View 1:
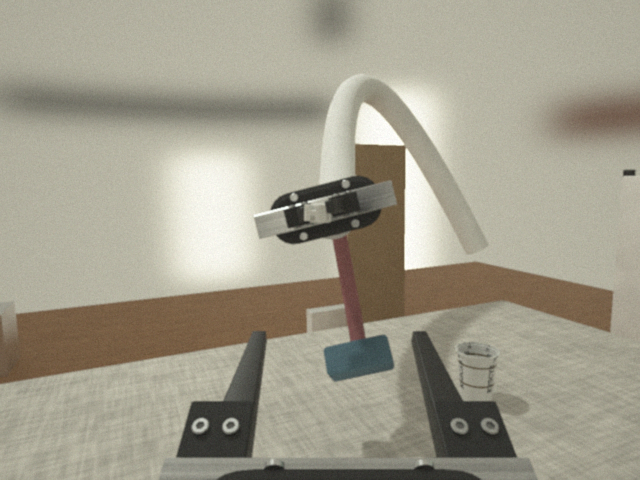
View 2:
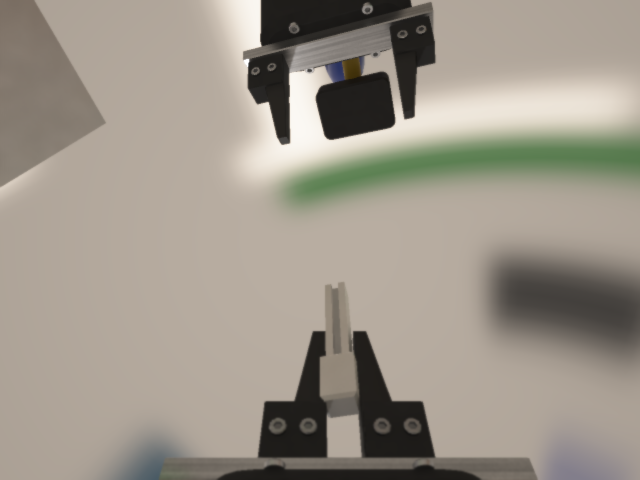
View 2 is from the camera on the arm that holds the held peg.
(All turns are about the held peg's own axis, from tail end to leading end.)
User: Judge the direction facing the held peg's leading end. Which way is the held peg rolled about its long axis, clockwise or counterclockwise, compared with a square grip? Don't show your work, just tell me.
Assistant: clockwise
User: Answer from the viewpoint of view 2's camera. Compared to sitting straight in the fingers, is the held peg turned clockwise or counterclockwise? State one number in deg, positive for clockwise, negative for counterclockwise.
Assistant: -14
